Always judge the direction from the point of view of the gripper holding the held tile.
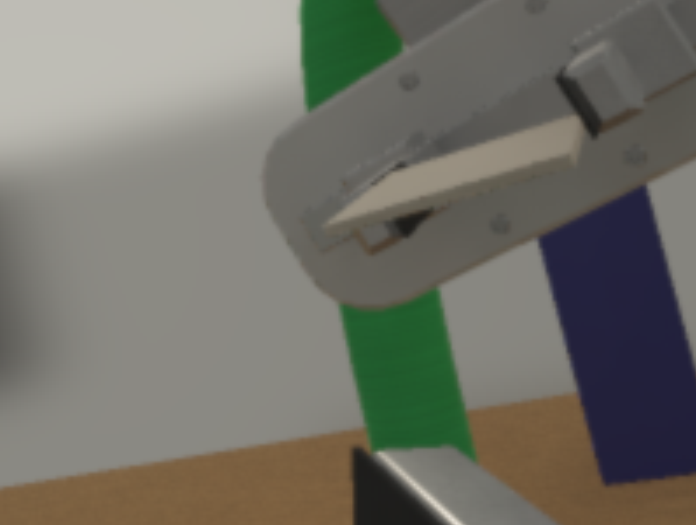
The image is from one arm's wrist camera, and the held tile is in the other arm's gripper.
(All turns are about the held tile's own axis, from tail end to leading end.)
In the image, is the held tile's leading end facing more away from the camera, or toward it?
Toward
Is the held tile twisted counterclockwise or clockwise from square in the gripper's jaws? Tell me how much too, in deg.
Counterclockwise, 13°
